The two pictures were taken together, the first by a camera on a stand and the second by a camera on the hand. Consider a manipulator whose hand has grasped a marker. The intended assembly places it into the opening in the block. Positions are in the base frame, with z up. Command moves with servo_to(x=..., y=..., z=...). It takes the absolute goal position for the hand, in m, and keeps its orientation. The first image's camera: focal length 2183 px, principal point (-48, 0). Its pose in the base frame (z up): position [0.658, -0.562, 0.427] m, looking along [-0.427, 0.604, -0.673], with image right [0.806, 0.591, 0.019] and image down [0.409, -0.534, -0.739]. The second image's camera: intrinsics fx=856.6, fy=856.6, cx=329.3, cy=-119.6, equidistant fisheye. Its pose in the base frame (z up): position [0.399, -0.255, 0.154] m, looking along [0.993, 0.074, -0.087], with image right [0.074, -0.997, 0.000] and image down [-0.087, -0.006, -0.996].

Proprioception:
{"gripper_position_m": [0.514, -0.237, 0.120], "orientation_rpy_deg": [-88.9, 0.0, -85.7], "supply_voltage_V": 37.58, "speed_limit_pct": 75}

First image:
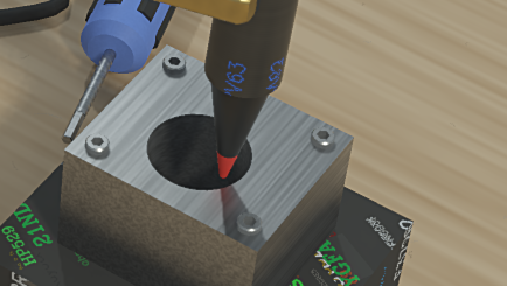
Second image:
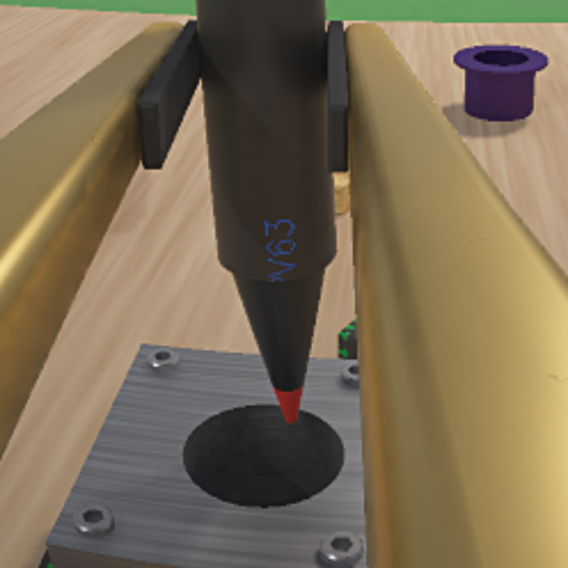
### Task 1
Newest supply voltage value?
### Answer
37.58 V
